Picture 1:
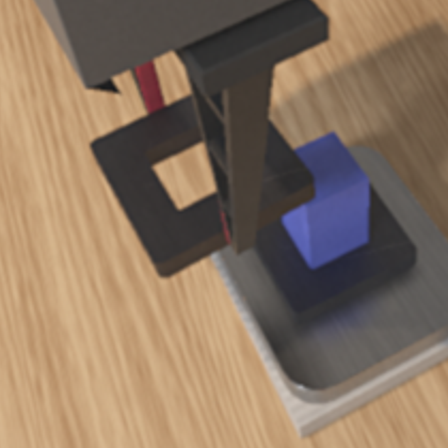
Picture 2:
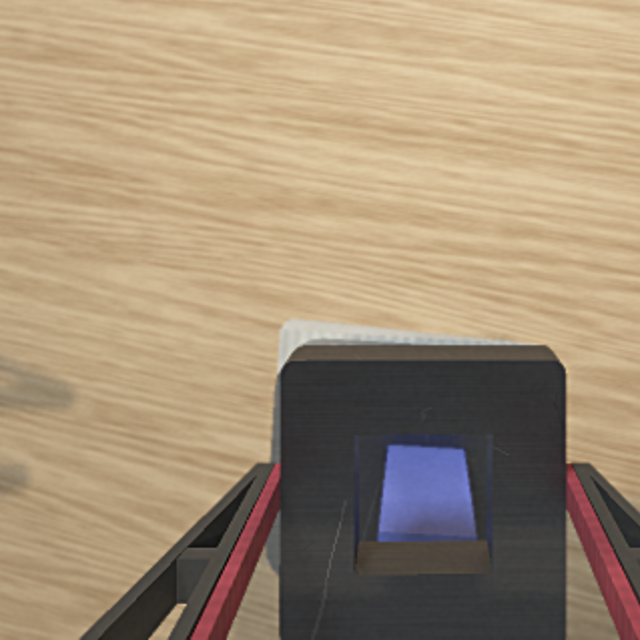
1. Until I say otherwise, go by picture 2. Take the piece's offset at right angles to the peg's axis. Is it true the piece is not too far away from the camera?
Yes

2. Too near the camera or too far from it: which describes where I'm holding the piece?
Too near the camera.

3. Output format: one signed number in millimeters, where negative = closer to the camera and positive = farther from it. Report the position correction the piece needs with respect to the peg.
38.2

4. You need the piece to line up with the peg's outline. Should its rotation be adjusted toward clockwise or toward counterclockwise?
It should be adjusted toward clockwise.

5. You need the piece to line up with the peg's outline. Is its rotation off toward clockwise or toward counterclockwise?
It's off toward counterclockwise.
